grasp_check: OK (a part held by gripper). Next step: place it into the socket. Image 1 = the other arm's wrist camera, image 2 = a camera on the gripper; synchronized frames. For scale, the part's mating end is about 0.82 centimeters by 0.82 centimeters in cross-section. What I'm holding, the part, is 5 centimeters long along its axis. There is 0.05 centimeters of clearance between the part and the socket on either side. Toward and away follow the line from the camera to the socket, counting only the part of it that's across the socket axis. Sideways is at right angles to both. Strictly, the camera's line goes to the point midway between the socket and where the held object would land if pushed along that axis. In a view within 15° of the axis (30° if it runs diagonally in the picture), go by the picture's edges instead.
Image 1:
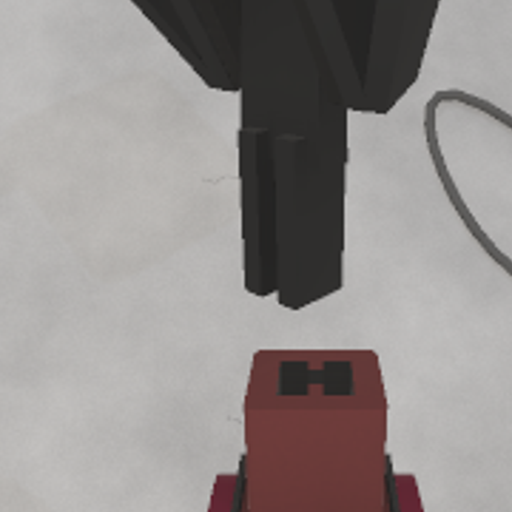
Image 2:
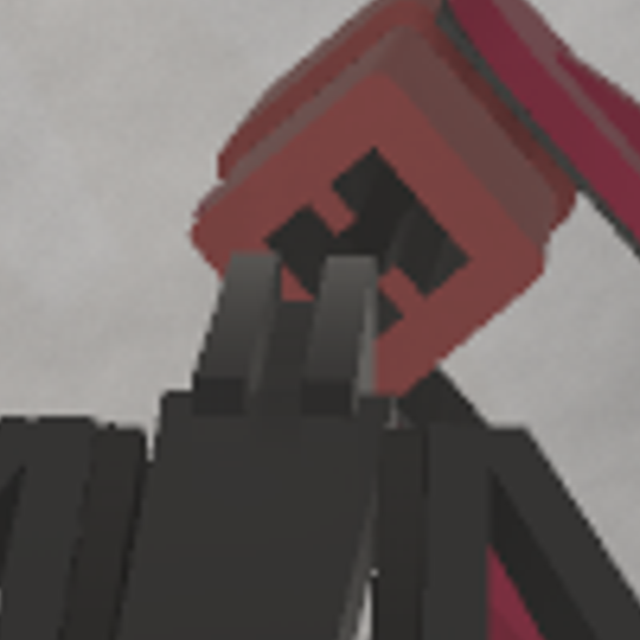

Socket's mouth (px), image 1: (315, 377)
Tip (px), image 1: (293, 290)
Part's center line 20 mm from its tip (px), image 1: (292, 117)
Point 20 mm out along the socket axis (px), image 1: (315, 218)
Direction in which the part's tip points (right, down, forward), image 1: [-0.01, 0.89, 0.45]
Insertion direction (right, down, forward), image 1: [0.00, 0.93, 0.37]
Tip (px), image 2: (303, 321)
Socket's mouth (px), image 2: (366, 250)
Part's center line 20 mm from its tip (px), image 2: (271, 468)
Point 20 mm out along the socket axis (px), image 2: (324, 349)
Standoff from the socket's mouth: 11.2 mm
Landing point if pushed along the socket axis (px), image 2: (328, 268)
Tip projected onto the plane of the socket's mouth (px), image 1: (294, 374)
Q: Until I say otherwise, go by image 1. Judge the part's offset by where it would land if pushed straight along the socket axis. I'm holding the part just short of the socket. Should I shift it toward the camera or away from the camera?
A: I should shift it toward the camera.
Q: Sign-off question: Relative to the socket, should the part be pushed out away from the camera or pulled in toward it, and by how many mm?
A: In toward the camera, 0.7 mm
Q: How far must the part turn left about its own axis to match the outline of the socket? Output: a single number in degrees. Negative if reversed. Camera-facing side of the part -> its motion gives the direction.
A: -42
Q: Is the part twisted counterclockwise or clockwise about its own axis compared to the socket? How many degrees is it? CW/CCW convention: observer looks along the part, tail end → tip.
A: 42° clockwise
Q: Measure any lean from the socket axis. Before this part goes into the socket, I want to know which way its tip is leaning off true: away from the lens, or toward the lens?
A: Away from the lens
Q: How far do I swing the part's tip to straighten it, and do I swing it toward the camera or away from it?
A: 5°, toward the camera
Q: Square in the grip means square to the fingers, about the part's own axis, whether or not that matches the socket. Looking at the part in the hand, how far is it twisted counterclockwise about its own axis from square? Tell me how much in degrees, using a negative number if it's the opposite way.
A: 0
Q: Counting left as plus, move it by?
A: -2.6 mm
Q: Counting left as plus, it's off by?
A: 2.6 mm
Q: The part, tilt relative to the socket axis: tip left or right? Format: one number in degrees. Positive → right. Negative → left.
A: 0
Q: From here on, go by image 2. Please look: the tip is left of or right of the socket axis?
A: Left
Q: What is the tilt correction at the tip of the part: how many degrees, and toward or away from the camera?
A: 2° away from the camera
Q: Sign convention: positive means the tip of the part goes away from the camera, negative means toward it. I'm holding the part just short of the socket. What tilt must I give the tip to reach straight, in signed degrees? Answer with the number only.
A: 2
